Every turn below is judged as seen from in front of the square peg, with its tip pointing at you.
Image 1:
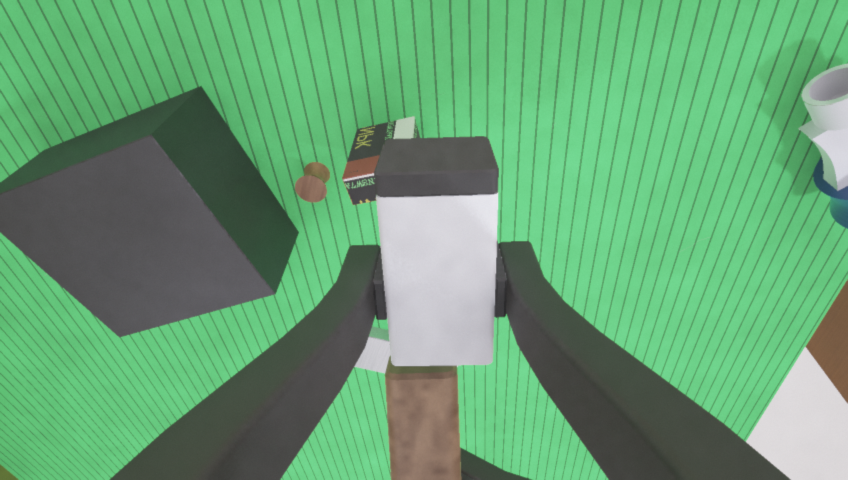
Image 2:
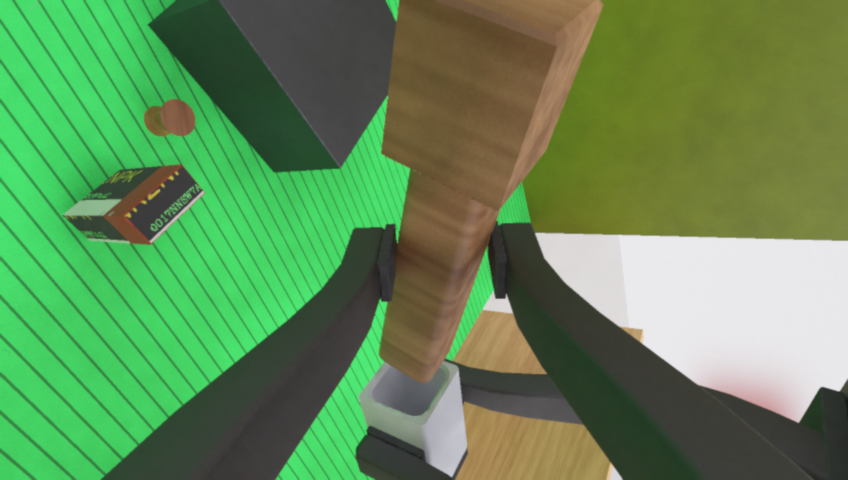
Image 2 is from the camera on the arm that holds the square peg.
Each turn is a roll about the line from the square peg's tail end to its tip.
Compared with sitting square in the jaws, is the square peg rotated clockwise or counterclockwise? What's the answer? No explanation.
Counterclockwise

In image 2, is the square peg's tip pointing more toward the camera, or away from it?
Away

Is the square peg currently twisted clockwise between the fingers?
No
